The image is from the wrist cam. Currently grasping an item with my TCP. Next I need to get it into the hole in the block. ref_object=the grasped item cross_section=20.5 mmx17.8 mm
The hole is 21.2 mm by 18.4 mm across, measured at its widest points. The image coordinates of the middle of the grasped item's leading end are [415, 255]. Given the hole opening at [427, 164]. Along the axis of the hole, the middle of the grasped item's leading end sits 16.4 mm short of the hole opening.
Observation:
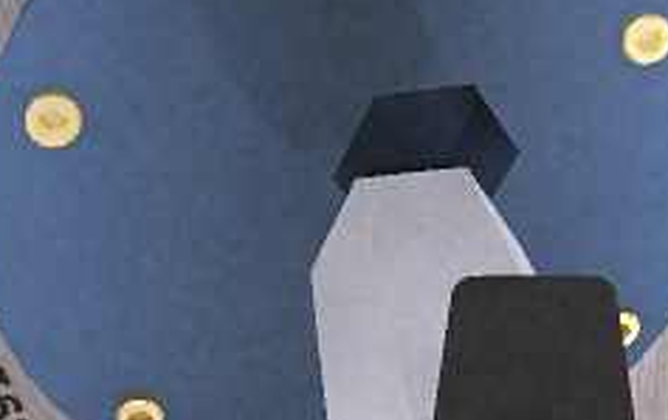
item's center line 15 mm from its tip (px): [440, 331]
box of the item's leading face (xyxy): [323, 172, 506, 333]
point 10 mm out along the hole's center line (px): [446, 211]
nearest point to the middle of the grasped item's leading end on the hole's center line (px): [461, 244]
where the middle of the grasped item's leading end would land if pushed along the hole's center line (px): [386, 174]
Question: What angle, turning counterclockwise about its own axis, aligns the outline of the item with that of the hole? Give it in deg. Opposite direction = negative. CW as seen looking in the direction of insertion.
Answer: 1
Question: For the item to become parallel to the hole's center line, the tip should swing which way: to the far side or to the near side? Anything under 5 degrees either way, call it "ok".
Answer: near side
